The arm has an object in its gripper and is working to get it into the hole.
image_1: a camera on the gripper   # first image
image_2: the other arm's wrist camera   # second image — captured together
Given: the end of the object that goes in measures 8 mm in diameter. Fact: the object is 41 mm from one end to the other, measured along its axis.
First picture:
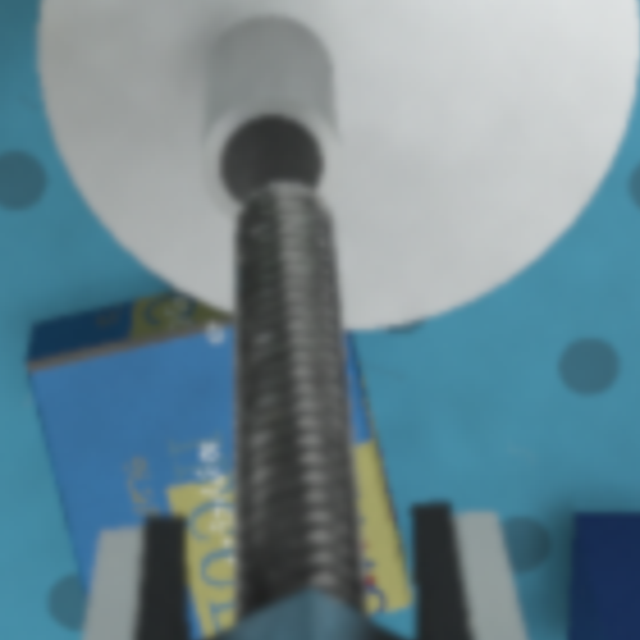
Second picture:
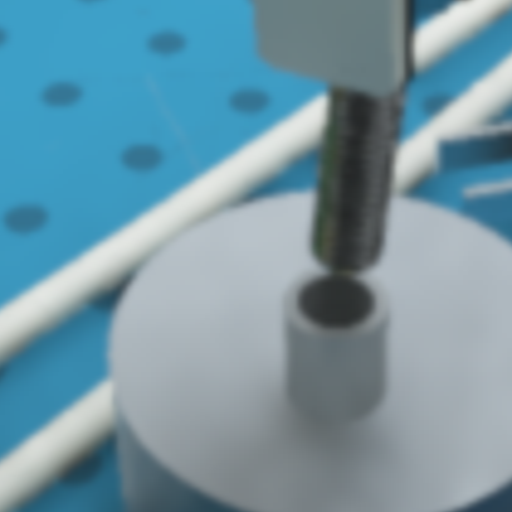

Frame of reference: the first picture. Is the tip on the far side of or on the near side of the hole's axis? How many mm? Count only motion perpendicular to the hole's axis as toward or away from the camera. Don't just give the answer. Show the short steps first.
The first picture: tip at [284, 226], hole at [271, 164]
The second picture: tip at [345, 251], hole at [336, 301]
Let g be the gap along the axis, d the offset away from the first picture's camera, and s the offset to the right in the first picture
s ≈ 0.9 mm
In the first picture it looks 4.2 mm out along the axis: 0.54 g + 0.84 d = 4.2
In the second picture it looks 5.3 mm out along the axis: 0.72 g - 0.31 d + 0.62 s = 5.3
Solving: g = 6.8 mm, d = 0.6 mm
Answer: 0.6 mm to the far side

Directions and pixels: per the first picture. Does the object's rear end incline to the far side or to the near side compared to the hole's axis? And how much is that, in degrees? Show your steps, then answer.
If it were straight, the object would be seen about 34° from end-on
It's seen about 40° from end-on
Its rear end leans 40 - 34 = 6° to the far side, so its tip points to the near side
Answer: 6 deg to the far side

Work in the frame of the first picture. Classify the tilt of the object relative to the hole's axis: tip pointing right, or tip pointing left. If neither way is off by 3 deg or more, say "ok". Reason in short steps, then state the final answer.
Tip at [284, 226]
30 mm back along its center line: [300, 605]
If it were straight, that would be at [295, 561]
The difference has a component of 4.3 px right
At about 17.33 px/mm, that's 4.3 / 17.33 = 0.2 mm
Its rear end leans asin(0.2 / 30) = 0° that way
Answer: ok
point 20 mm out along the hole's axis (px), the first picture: [275, 341]
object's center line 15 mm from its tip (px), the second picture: [359, 146]
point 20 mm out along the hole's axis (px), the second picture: [337, 160]
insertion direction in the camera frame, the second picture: [0.04, 0.81, 0.58]
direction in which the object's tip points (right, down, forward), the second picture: [-0.04, 0.79, 0.61]
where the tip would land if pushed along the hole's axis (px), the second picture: [344, 297]
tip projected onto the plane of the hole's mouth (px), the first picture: [282, 171]

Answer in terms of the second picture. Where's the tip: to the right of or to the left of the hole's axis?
right

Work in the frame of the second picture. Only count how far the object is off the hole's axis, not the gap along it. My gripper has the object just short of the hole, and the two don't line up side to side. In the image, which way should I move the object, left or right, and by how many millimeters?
Left, 0.9 mm
